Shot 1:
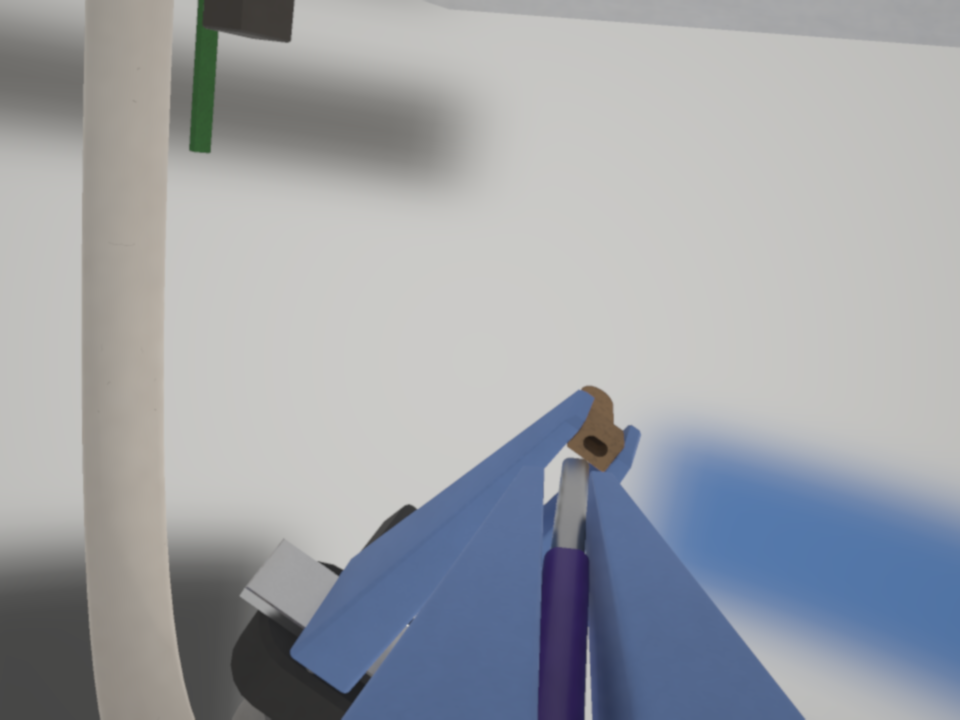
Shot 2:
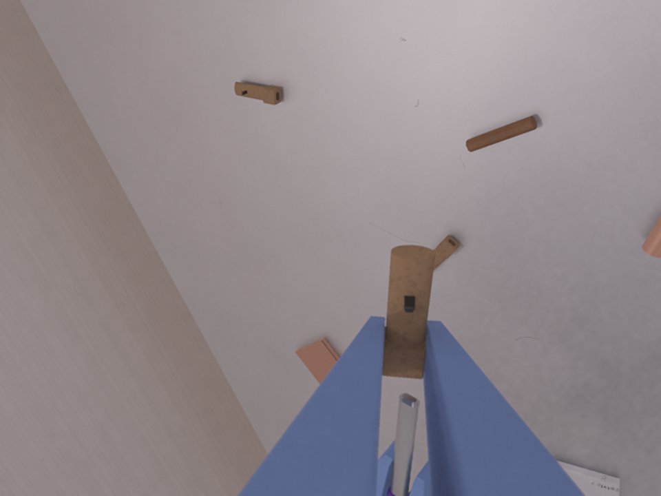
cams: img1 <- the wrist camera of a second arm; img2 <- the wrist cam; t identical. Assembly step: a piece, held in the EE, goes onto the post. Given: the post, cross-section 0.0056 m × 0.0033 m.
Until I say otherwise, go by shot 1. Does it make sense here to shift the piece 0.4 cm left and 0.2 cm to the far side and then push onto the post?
Not yet. Twist the piece 32.0° clockwise, as seen from its rear end. Then make that move, and guide it straight on.
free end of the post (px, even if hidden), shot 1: [575, 464]
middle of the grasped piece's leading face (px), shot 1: [595, 446]
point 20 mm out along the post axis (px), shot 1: [578, 432]
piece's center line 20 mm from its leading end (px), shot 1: [596, 417]
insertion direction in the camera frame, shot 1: [-0.14, 0.24, -0.96]
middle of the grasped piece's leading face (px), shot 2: [402, 366]
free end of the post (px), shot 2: [409, 397]
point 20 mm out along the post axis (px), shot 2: [415, 340]
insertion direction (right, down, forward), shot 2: [0.01, 0.82, 0.58]
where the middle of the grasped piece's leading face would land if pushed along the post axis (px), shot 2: [400, 386]
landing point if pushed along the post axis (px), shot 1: [595, 458]
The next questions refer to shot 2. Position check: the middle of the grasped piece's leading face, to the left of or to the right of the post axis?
left
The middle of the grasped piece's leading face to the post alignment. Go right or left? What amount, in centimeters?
0.3 cm right
